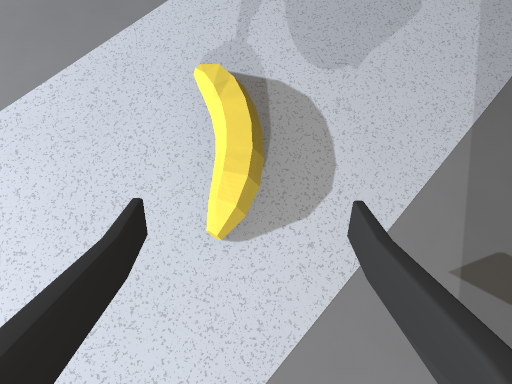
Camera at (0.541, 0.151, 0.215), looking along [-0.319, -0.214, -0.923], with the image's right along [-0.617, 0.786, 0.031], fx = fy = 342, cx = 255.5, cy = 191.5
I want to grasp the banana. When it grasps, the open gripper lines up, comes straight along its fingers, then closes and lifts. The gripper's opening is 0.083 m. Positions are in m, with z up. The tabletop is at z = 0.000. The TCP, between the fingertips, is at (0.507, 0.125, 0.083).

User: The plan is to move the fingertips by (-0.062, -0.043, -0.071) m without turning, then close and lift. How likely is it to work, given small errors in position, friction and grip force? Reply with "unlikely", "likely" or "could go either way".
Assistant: likely
